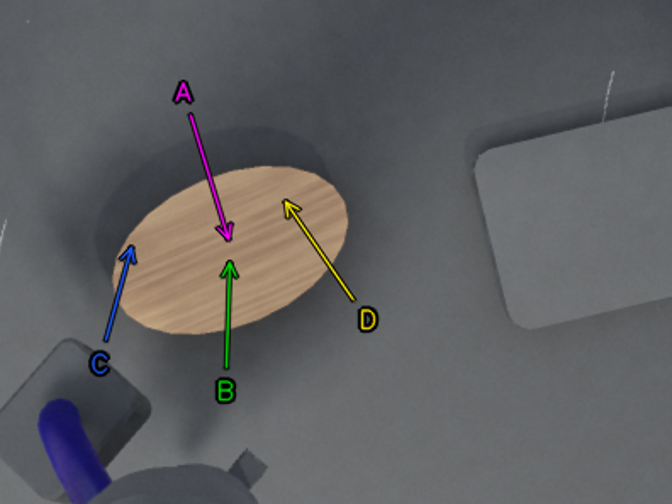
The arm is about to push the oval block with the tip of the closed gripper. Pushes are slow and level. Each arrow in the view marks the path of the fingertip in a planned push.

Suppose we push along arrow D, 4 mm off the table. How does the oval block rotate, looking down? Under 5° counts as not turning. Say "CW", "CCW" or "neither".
CCW
